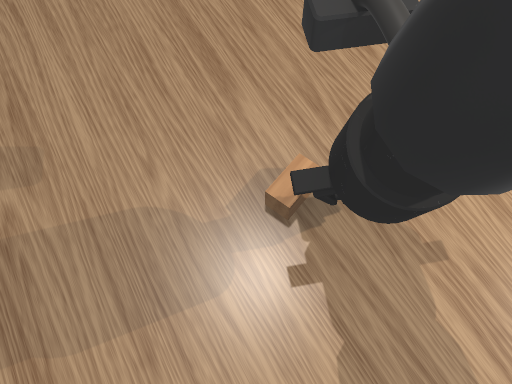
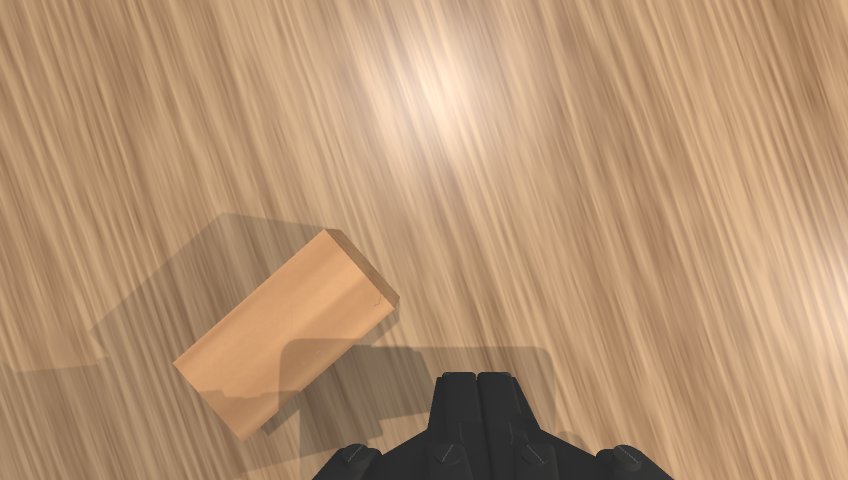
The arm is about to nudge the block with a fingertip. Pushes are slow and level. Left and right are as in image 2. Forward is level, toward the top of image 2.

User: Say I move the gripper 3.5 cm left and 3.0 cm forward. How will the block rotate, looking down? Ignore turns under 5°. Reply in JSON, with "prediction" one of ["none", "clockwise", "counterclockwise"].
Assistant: {"prediction": "counterclockwise"}
